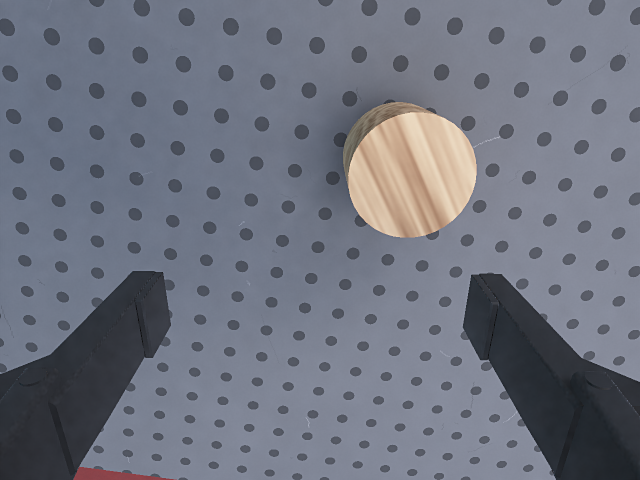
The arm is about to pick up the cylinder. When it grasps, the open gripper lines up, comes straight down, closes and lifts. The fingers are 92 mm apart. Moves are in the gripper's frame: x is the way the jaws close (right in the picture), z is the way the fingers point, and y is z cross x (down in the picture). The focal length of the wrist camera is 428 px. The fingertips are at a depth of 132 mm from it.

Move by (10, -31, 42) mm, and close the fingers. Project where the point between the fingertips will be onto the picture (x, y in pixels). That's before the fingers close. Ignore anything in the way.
(345, 169)

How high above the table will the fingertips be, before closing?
18 mm

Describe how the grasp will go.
It's held firmly, and lifts cleanly.

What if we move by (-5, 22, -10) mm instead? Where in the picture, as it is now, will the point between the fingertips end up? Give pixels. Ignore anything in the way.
(298, 379)

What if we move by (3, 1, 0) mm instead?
(326, 301)

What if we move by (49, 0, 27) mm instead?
(451, 262)

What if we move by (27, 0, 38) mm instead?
(385, 249)

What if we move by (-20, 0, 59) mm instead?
(272, 229)

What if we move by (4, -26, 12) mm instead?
(329, 205)
